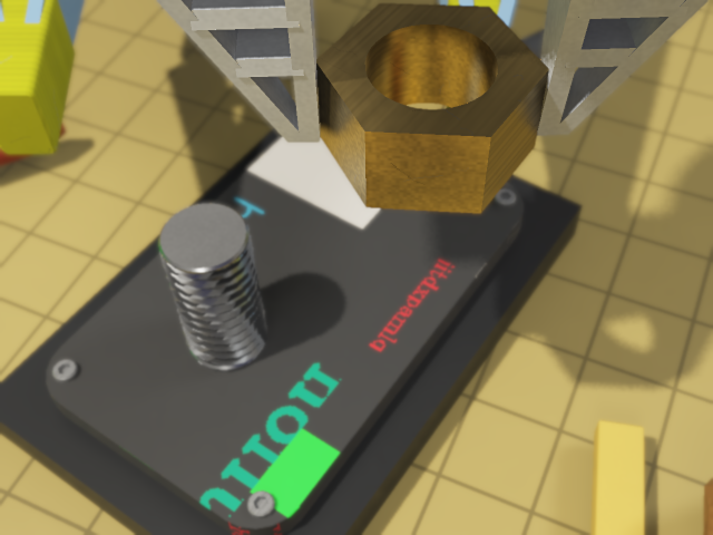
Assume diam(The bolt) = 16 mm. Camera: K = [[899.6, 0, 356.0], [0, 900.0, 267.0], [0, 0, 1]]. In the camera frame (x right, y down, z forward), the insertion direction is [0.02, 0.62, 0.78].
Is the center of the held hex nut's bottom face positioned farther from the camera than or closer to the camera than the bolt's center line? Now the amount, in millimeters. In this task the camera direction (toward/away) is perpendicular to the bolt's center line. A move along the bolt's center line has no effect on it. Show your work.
Bottom at (426, 143), bolt at (203, 234)
Gap along the axis ≈ 28.2 mm
Pushed straight on, it lands at (420, 270)
Its miss has a component of 56.2 px closer to the camera
Scale that way ≈ 4.64 px/mm
Offset = 56.2 / 4.64 = 12.1 mm
Answer: 12.1 mm closer
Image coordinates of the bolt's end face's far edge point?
(203, 203)
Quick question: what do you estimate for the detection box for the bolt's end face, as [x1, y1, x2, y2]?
[160, 203, 246, 268]
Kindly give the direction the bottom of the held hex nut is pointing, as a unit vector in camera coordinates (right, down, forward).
[0.02, 0.63, 0.78]
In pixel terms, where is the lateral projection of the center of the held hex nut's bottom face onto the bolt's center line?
(172, 108)
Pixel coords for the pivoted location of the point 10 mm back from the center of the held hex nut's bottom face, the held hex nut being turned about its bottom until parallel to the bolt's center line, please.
(429, 87)
